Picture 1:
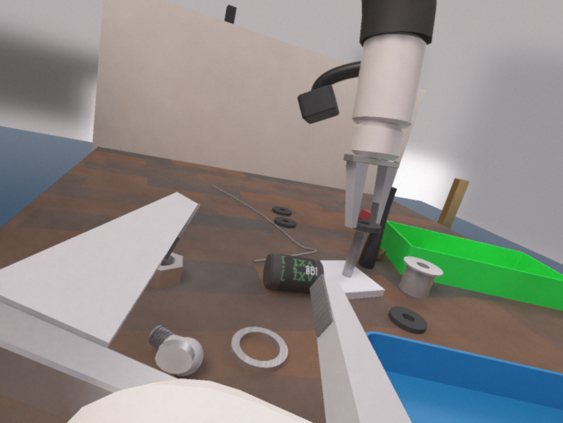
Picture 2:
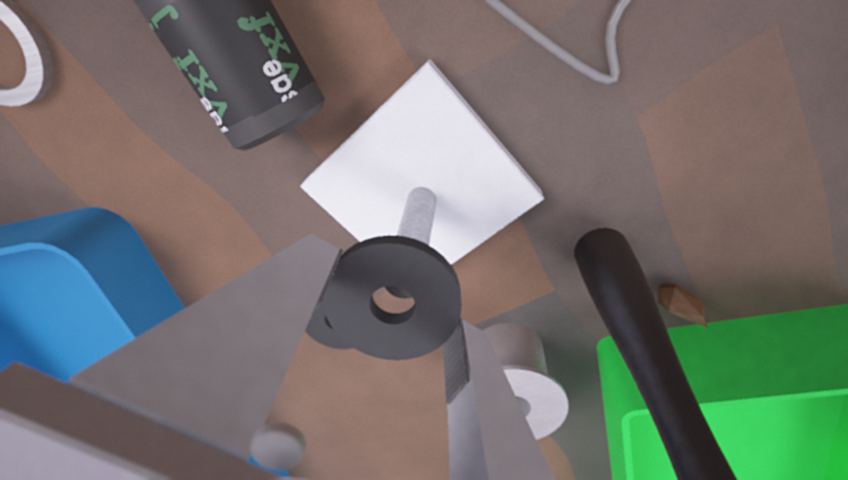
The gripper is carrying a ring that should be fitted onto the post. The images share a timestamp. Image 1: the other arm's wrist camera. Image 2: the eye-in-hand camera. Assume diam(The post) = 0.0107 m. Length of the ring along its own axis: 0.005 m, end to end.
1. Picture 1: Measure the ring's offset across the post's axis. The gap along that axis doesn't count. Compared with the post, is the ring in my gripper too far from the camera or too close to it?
It's too close to the camera.
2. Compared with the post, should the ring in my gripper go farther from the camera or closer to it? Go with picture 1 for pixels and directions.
It should go farther from the camera.
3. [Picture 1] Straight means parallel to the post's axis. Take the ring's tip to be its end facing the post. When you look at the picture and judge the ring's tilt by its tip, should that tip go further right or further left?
The tip should go further left.
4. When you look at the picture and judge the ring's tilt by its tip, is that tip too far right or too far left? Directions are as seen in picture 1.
The tip is too far right.
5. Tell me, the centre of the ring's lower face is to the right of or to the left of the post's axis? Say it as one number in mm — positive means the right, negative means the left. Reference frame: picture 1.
+1
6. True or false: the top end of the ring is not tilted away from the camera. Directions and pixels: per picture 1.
False
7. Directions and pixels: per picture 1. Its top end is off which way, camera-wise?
Away from the camera.
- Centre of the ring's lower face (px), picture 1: (362, 227)
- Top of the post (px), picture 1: (361, 231)
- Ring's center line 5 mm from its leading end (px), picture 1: (364, 222)
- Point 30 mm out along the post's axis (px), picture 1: (370, 203)
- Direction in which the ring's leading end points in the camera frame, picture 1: [-0.17, 0.96, 0.22]
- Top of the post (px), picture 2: (403, 282)
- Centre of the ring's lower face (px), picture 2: (394, 294)
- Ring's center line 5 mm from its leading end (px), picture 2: (392, 305)
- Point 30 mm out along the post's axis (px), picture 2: (383, 367)
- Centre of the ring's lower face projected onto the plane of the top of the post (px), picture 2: (397, 284)
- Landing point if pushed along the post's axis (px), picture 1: (361, 231)
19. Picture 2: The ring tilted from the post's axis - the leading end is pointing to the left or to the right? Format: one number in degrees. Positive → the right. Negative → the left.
-1
